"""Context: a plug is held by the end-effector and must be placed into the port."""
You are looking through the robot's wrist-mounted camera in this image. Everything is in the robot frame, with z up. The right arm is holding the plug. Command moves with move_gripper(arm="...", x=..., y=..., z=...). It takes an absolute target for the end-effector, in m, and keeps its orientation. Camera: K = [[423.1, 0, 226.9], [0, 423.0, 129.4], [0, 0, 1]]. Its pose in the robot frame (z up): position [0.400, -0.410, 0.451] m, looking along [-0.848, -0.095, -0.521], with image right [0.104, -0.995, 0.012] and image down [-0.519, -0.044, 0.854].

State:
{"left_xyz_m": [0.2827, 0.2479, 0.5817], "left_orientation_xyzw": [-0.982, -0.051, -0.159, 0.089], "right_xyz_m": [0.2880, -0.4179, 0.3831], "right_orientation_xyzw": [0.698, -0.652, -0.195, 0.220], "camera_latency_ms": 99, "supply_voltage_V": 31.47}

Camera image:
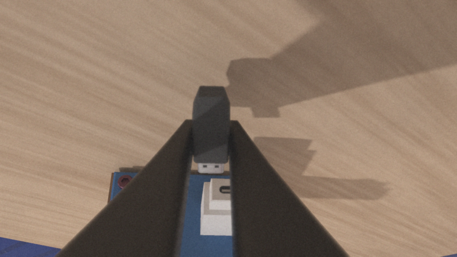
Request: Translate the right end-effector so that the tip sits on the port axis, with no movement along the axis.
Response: move_gripper(arm="right", x=0.2880, y=-0.4260, z=0.3837)

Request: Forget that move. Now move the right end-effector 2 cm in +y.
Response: move_gripper(arm="right", x=0.2880, y=-0.3979, z=0.3831)
